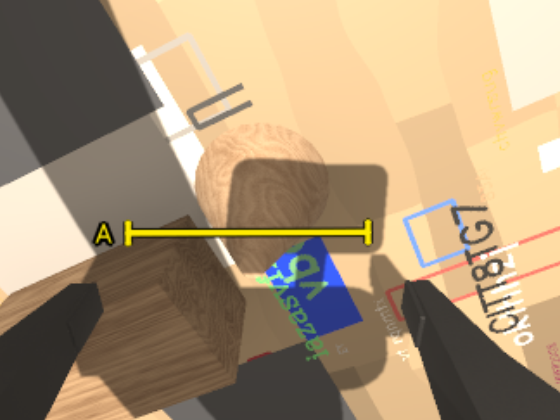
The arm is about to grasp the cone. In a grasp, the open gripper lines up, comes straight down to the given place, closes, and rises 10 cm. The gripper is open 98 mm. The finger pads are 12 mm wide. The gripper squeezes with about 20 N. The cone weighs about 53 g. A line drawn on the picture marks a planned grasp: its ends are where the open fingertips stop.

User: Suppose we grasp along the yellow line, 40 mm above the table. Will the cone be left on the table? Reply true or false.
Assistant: false
